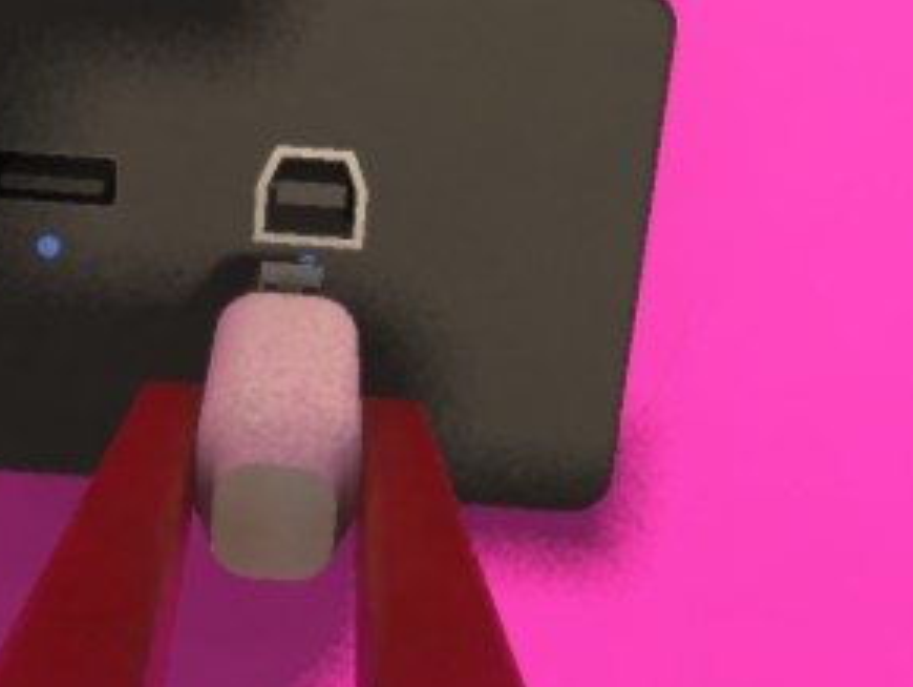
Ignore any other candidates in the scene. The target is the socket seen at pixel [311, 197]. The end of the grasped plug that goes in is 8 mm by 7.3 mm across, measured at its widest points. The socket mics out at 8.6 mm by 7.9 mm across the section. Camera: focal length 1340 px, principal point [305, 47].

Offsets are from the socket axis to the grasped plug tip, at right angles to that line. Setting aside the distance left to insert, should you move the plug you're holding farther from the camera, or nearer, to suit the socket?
Nearer
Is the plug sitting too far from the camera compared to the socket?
Yes
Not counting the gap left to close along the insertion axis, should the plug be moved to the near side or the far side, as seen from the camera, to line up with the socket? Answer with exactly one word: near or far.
near
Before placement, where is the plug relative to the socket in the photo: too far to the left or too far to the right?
It's too far to the left.
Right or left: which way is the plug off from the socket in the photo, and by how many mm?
Left, 1.5 mm
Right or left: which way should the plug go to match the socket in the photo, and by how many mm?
Right, 1.5 mm
